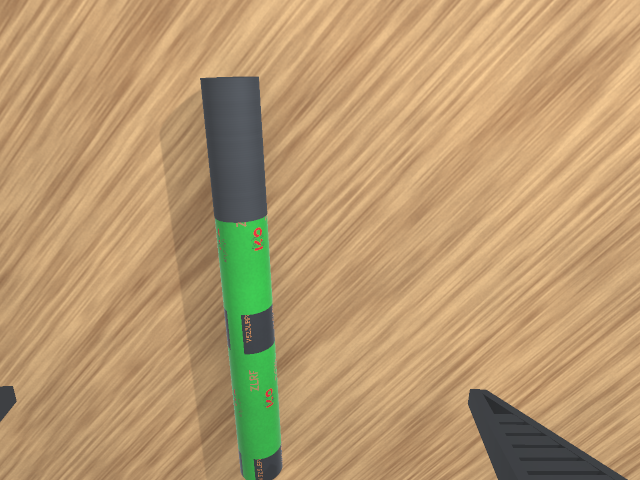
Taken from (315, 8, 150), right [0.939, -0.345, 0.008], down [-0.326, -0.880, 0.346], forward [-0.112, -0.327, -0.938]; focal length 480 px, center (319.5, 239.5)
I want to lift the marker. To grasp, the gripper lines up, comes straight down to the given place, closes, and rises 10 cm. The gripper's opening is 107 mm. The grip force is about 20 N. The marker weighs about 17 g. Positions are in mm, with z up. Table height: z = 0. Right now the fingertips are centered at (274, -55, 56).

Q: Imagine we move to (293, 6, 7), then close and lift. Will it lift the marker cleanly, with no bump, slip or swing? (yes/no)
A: yes

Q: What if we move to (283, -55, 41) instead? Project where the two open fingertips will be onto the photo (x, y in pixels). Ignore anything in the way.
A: (78, 347) and (486, 350)

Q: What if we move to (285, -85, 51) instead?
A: (126, 457) and (532, 458)
